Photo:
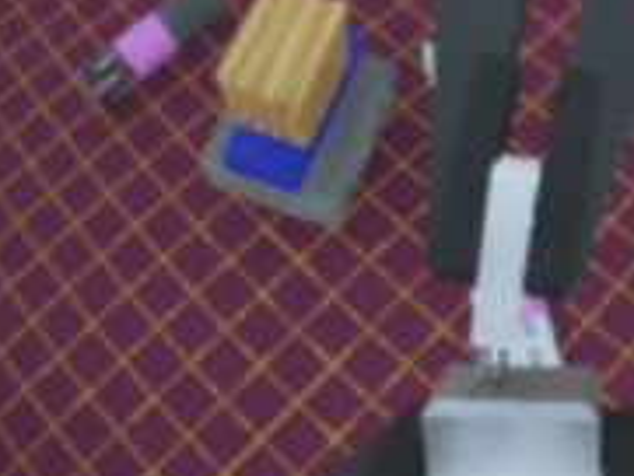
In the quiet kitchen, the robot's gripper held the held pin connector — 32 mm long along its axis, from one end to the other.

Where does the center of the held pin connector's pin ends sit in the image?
[491, 371]
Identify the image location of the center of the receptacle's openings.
[488, 383]
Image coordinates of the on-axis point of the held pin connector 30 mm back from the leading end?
[516, 179]
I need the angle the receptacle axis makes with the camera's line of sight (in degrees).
63°
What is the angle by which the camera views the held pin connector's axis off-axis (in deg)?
63°
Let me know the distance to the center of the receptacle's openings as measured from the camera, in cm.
12.3 cm
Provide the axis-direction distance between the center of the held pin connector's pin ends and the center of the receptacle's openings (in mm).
0.5 mm
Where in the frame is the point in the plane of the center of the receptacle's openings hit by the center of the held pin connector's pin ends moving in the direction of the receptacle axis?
[491, 374]
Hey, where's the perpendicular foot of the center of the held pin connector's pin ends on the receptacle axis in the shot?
[488, 381]
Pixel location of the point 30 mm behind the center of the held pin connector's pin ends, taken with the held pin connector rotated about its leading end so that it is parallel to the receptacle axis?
[481, 176]
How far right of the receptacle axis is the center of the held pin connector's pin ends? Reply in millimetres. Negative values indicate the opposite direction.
0.5
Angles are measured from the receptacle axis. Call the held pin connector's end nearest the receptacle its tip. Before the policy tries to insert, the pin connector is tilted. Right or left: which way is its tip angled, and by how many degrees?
Left, 9 degrees
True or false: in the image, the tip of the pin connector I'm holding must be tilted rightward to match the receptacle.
True
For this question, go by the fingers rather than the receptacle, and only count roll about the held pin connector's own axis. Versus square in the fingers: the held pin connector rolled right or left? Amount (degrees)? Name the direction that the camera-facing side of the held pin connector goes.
Can't tell exactly from this view: probably between 32° left and 8° right. A closer look or another angle would help.
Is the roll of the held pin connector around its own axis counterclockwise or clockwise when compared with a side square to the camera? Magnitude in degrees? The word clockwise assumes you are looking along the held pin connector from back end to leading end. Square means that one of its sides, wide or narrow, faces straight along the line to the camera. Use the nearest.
Can't tell exactly from this view: probably between 31° clockwise and 10° counterclockwise. A closer look or another angle would help.
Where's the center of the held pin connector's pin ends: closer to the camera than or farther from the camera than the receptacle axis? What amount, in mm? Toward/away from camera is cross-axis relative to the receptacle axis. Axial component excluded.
Farther, 3.3 mm
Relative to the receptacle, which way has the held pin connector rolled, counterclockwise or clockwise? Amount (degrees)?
Hard to tell from this view: somewhere between 29° clockwise and 12° counterclockwise. A closer look or another angle would help.
